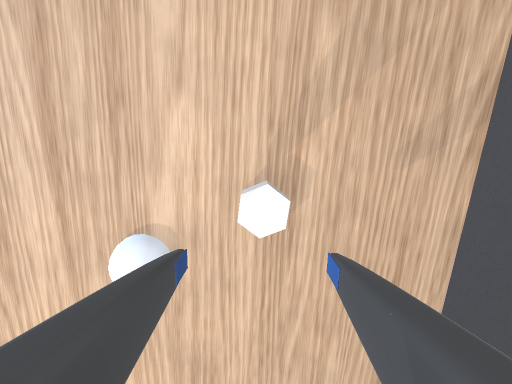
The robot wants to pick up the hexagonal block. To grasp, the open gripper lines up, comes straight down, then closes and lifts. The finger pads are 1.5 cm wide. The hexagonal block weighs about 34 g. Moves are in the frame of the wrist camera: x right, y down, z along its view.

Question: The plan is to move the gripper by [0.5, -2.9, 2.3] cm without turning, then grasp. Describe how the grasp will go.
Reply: The fingers miss it, and close on air.

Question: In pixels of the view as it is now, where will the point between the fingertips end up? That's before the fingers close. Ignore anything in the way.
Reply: [263, 215]

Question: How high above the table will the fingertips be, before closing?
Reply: 3.5 cm

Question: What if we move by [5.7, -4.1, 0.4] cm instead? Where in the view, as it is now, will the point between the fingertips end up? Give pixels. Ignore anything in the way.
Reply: [335, 202]

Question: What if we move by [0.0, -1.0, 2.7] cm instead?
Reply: [256, 237]
